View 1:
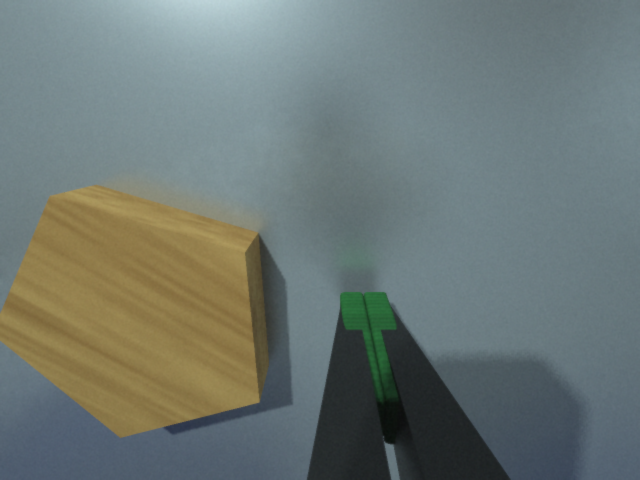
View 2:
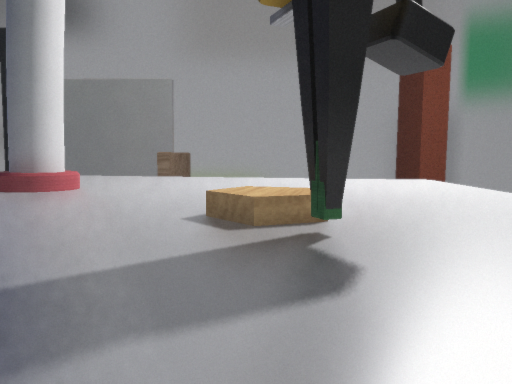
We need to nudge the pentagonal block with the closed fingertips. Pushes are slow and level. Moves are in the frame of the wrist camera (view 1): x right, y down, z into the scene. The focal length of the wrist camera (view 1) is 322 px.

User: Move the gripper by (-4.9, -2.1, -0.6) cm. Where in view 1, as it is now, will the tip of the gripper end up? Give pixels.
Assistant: (198, 240)

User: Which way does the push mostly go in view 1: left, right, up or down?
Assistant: left

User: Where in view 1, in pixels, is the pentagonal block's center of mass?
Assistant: (150, 317)

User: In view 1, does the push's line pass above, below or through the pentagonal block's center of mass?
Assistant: Above it

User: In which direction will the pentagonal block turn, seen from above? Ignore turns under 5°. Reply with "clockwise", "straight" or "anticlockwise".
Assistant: anticlockwise
